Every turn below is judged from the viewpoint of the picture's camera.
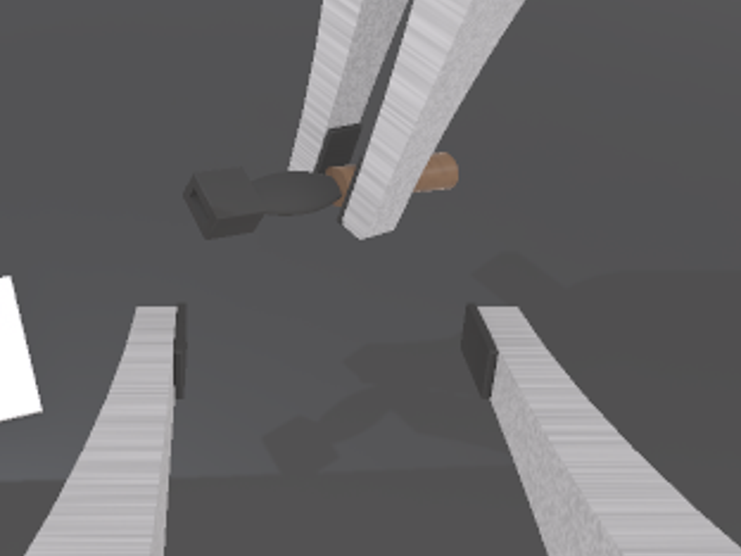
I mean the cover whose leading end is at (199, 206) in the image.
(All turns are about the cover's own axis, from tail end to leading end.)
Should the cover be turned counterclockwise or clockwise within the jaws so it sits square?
counterclockwise
